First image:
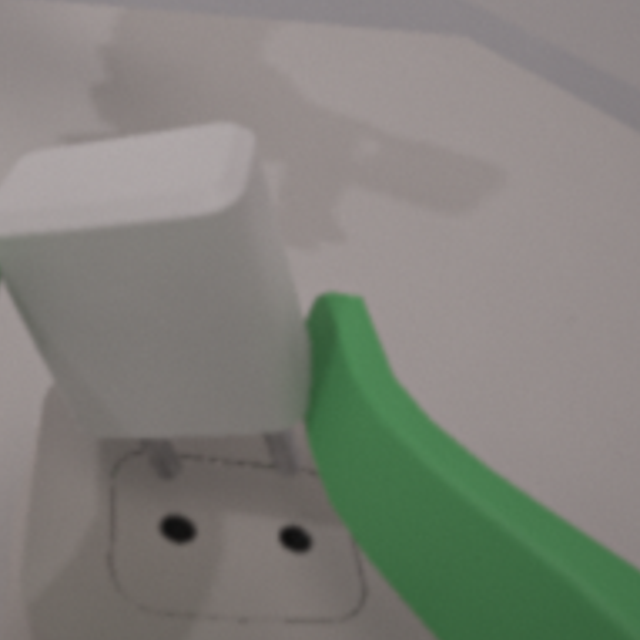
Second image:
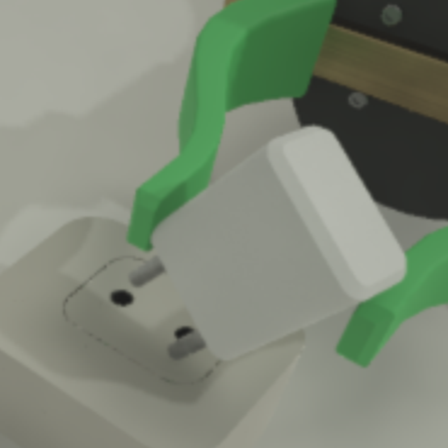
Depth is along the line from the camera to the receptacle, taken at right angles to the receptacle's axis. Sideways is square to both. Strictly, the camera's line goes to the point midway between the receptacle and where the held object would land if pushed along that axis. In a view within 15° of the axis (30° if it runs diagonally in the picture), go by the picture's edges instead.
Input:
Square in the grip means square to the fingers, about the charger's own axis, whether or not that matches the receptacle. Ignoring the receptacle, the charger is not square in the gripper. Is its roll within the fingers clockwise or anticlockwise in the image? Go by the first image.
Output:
Clockwise
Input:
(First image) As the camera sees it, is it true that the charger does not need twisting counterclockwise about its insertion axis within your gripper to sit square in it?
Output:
No
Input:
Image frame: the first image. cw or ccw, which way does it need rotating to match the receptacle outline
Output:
ccw
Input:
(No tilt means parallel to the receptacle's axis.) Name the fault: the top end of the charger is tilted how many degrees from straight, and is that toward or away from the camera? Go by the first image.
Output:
15 degrees toward the camera
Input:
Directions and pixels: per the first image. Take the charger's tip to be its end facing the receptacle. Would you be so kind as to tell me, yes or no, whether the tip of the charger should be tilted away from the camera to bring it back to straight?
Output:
No
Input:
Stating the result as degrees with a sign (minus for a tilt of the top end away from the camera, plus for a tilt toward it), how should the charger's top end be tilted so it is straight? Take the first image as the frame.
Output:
-15°
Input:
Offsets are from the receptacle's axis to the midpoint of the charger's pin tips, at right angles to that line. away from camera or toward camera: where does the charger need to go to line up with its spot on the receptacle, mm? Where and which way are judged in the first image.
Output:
toward camera, 4.8 mm
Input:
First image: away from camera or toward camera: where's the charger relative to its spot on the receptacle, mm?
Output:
away from camera, 4.8 mm
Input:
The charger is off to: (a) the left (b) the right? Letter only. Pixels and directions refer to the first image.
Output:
a
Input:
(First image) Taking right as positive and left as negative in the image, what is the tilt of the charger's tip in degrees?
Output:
28°
